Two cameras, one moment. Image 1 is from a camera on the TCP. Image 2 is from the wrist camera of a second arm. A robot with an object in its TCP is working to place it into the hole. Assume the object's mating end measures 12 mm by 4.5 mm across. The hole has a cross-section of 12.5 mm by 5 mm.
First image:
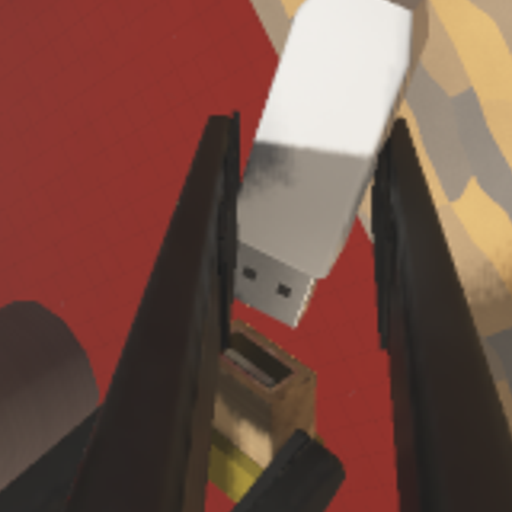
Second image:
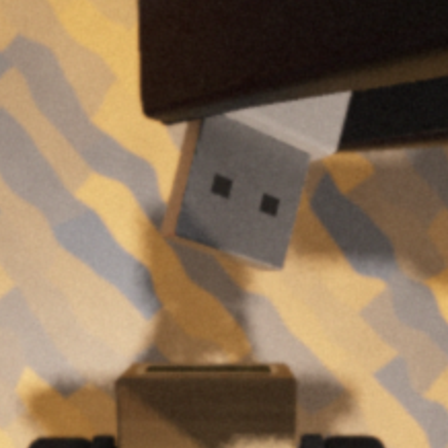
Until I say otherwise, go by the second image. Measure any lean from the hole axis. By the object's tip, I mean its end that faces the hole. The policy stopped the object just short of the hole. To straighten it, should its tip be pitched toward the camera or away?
Its tip should be pitched away from the camera.
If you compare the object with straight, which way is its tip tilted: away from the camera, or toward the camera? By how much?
Toward the camera, 7 degrees
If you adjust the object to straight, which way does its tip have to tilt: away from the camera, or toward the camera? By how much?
Away from the camera, 7 degrees
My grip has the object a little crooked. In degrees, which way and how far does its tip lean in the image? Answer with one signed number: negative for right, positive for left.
14°
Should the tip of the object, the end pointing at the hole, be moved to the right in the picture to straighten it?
Yes
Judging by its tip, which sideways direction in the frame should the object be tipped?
Right
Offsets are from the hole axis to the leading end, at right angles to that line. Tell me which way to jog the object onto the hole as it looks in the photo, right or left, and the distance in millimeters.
Left, 1.4 millimeters
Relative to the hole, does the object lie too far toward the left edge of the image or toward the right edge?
It lies too far toward the right edge.
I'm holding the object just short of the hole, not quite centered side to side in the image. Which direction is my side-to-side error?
Rightward.
